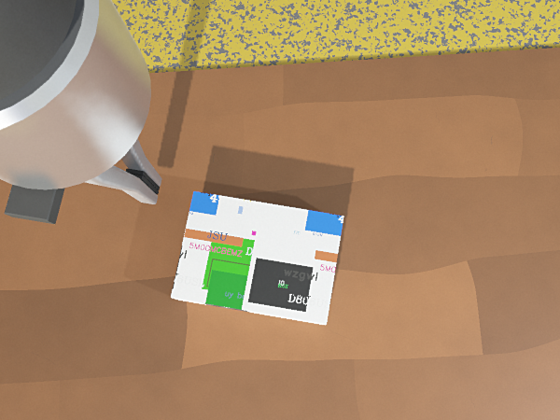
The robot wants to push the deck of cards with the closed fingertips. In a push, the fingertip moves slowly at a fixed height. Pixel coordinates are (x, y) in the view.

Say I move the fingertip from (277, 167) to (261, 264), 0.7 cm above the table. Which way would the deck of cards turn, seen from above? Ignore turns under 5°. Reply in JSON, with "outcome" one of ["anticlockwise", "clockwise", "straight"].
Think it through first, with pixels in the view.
In the view, it goes mostly down.
The center of mass is at (260, 258).
The push's line passes through the center of mass.
Pushing down, through the center of mass, slides it with almost no turn.
Answer: {"outcome": "straight"}
